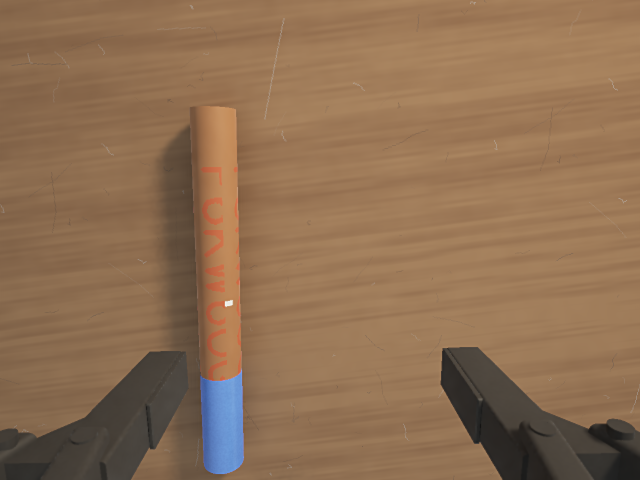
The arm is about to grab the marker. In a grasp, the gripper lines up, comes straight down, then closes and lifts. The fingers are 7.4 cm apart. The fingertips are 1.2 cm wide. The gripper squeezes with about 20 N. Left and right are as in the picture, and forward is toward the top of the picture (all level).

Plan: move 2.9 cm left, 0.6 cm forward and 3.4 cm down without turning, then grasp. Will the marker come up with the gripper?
No

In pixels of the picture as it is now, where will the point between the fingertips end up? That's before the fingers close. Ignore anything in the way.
(234, 309)

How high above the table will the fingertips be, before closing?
1.6 cm
